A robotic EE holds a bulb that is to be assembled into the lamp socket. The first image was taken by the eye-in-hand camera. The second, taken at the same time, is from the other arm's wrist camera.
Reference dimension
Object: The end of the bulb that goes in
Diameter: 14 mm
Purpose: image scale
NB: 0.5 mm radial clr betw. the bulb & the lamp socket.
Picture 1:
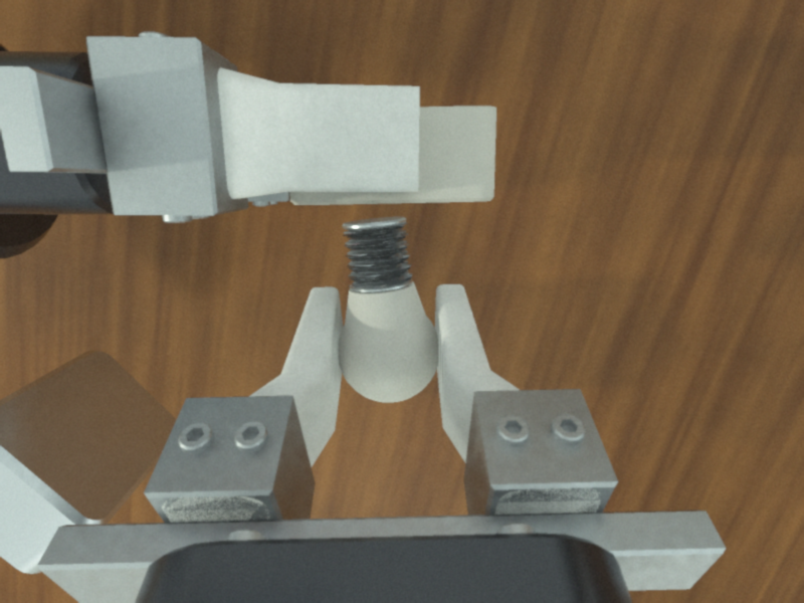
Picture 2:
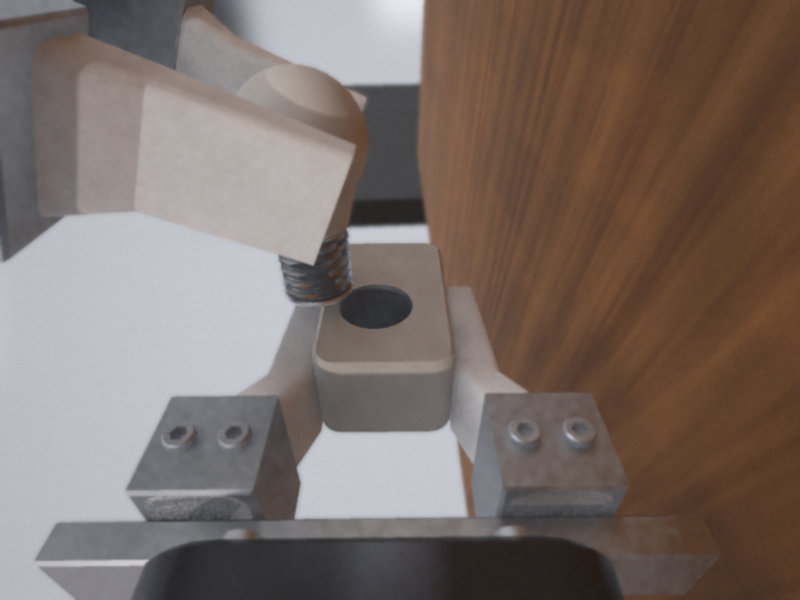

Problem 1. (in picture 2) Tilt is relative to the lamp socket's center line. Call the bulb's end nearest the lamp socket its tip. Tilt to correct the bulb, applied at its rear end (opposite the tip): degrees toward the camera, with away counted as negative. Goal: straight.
4°

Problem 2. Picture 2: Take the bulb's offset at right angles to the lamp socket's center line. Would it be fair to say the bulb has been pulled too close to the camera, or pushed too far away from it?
pushed

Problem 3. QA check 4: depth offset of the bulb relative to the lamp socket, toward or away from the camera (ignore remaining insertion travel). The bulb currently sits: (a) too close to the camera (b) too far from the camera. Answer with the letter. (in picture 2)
b

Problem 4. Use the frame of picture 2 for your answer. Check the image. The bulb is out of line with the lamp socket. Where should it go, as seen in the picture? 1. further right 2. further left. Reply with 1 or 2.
1
